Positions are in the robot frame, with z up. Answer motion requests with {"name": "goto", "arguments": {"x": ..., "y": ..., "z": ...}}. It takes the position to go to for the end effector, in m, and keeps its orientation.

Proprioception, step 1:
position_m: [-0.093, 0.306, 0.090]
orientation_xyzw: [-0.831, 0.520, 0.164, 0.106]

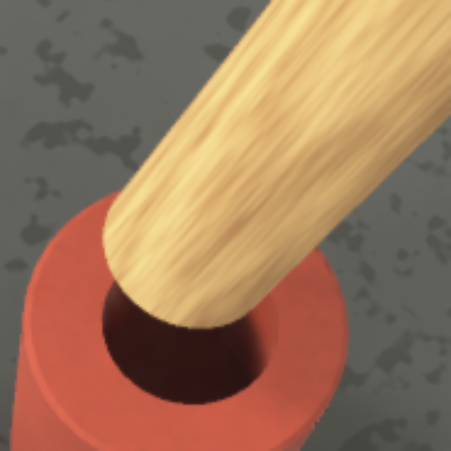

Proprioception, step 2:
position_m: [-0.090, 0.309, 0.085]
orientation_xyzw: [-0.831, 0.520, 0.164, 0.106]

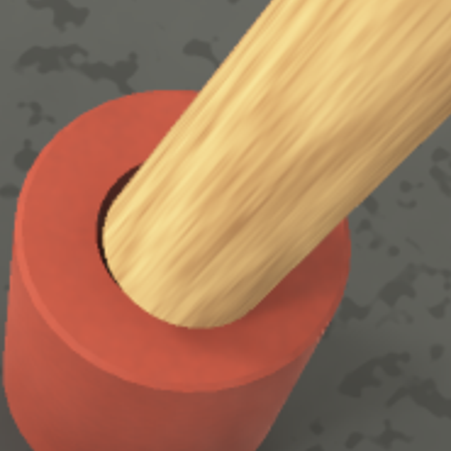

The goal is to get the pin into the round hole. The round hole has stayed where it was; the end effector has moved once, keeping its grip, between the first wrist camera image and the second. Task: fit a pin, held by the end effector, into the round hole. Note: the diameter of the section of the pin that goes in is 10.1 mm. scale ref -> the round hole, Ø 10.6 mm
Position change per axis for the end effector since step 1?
[0.003, 0.003, -0.005]
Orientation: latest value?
[-0.831, 0.520, 0.164, 0.106]
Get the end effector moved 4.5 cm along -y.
{"name": "goto", "arguments": {"x": -0.090, "y": 0.264, "z": 0.085}}
